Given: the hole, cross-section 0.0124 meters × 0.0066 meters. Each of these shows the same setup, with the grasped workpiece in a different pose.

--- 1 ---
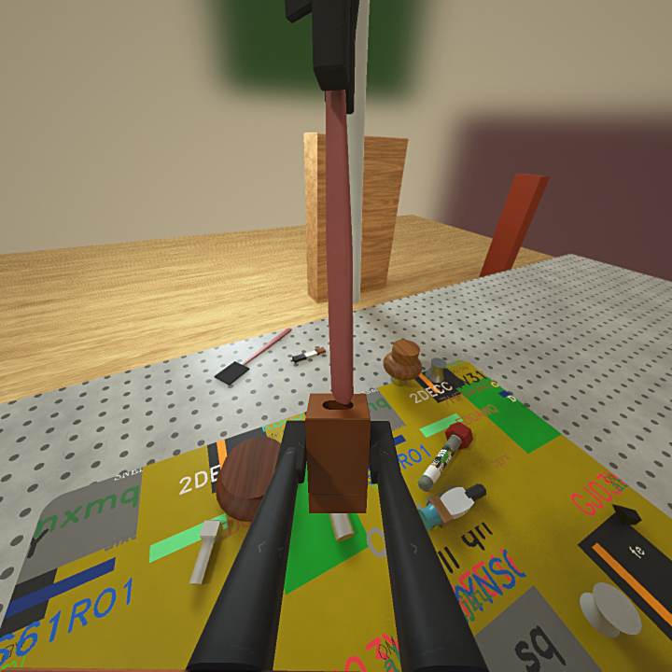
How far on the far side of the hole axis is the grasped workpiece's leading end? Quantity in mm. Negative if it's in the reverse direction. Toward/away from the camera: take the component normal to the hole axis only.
0

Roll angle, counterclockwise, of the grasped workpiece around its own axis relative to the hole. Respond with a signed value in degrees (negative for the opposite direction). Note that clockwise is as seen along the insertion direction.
-34

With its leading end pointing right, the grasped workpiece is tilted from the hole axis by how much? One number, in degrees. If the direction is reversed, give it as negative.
+2
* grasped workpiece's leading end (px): (342, 401)
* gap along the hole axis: 2 mm

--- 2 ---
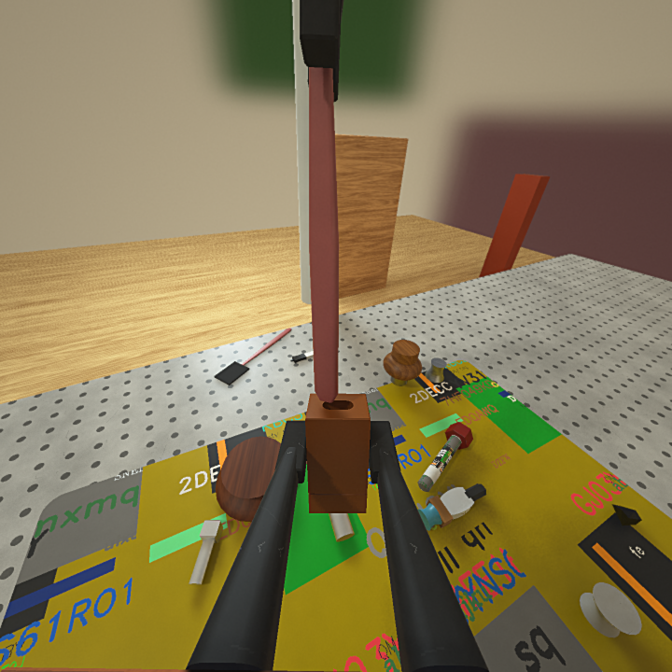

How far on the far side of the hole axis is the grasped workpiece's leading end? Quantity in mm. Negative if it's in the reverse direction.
0

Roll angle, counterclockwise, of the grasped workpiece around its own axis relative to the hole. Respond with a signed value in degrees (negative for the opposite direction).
-19
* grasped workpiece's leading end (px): (326, 400)
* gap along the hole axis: 2 mm

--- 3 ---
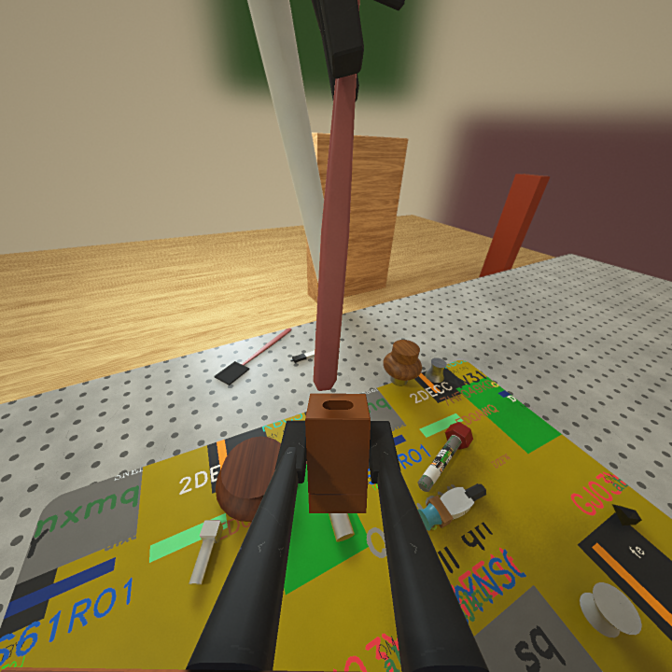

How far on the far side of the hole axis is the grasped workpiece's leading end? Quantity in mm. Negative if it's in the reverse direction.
+2

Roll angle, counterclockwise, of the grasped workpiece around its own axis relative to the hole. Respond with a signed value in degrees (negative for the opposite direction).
+21

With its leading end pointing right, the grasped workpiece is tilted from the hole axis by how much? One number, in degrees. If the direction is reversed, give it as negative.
-4
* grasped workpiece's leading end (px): (324, 389)
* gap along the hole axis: 6 mm

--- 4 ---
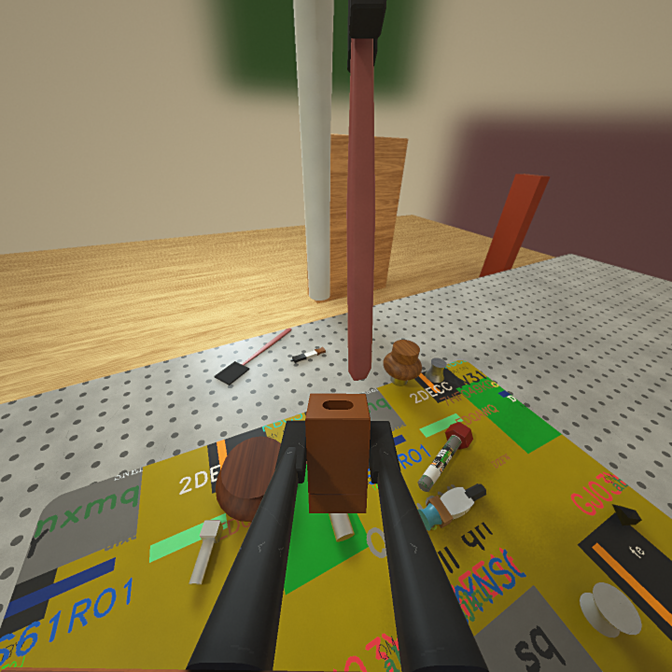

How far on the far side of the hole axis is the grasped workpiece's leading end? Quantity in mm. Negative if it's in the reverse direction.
+1

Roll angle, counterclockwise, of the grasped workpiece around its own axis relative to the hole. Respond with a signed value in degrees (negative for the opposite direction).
+24

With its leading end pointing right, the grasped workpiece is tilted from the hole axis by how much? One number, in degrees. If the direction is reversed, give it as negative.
+1
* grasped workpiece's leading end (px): (359, 378)
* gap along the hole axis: 11 mm

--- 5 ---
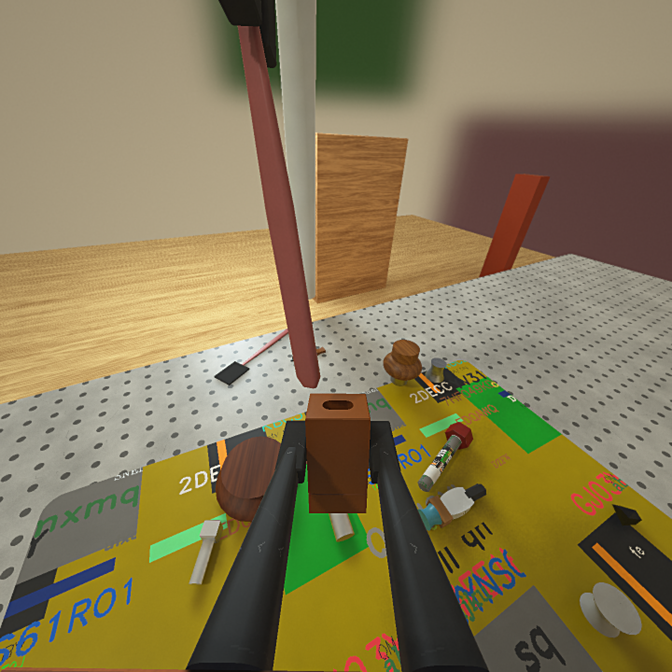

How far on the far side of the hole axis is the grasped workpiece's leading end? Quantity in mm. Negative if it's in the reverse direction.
-6

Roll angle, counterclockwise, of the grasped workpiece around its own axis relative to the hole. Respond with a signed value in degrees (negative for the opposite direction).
-28

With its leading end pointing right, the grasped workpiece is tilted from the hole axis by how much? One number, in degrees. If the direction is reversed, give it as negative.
+7
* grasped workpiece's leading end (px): (310, 386)
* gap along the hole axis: 12 mm

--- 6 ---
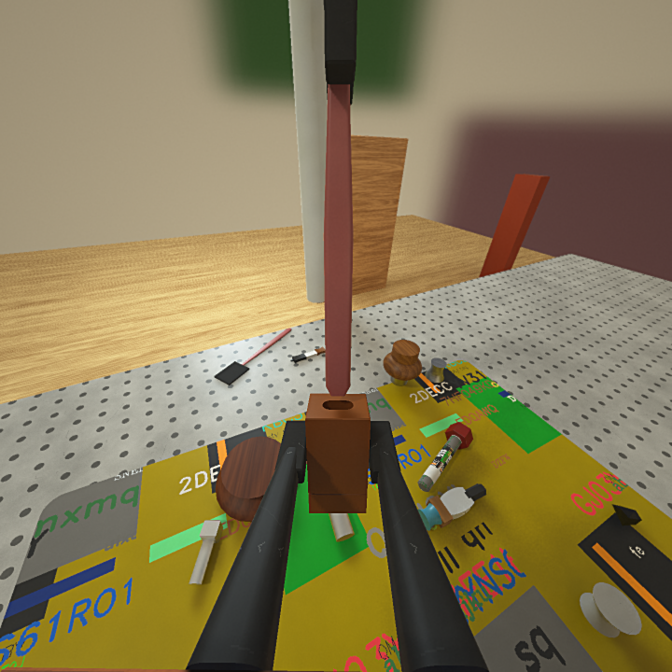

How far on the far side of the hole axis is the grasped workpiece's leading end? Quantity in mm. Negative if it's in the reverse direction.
0

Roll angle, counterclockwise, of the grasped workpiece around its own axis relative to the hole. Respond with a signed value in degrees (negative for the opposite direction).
0

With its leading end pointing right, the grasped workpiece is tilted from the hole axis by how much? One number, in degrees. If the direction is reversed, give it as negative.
0
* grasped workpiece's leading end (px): (337, 394)
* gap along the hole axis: 5 mm
